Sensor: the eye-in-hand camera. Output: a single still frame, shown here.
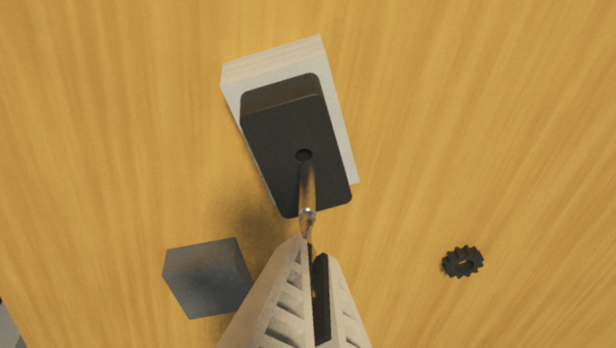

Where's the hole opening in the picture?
(303, 156)

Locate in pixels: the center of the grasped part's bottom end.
(307, 164)

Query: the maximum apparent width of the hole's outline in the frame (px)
16 px

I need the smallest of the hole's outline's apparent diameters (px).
13 px

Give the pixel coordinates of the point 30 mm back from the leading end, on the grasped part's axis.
(307, 223)

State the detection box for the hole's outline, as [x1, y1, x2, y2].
[295, 149, 311, 162]

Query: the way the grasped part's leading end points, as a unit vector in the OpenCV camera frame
[0.00, -0.67, 0.74]

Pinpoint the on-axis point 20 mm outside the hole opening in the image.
(309, 190)

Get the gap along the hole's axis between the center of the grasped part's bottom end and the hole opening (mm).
1.8 mm

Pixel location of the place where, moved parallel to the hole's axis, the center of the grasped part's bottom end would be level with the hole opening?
(306, 161)

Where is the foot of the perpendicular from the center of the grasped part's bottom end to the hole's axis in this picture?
(304, 159)

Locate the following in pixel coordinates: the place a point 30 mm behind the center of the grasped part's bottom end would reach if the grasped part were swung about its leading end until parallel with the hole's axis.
(316, 220)

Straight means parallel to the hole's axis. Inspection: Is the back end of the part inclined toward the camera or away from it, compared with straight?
The back end is inclined 2° away from the camera.

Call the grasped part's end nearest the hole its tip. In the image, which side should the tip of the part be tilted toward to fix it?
Left

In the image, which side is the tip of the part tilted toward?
Right

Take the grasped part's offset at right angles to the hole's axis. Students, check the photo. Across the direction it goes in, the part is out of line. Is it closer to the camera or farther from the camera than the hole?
Farther
